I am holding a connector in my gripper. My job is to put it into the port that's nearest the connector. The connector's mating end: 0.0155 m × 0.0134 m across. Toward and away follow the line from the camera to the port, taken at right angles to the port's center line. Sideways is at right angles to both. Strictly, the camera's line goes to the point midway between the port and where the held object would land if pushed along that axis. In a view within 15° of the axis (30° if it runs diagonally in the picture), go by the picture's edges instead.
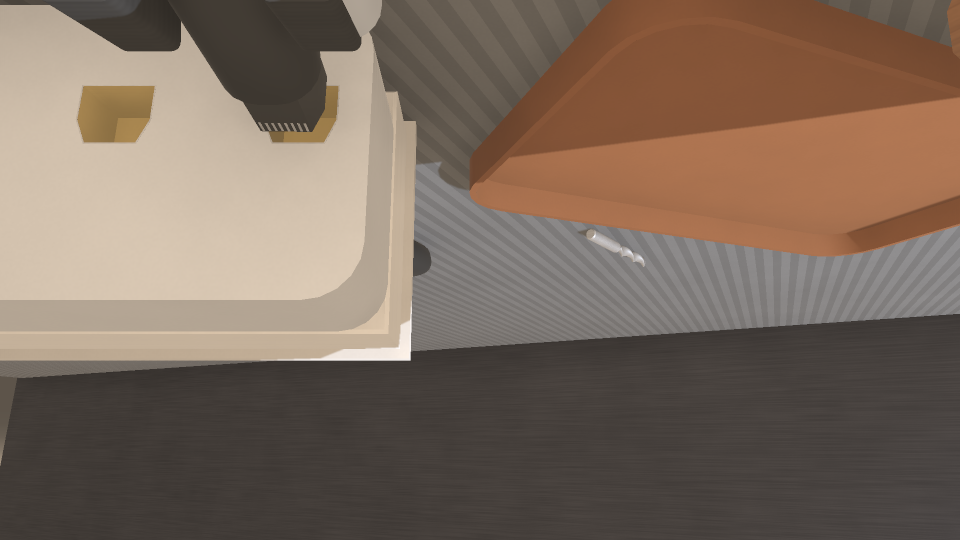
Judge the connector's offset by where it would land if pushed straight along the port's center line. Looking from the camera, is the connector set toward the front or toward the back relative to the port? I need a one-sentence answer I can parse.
It is set toward the back.
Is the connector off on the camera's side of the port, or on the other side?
the other side
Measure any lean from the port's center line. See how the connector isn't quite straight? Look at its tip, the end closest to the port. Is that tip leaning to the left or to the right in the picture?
Left
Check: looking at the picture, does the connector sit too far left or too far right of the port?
Too far left
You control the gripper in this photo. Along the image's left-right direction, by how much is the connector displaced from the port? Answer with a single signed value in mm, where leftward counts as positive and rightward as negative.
+1.1 mm
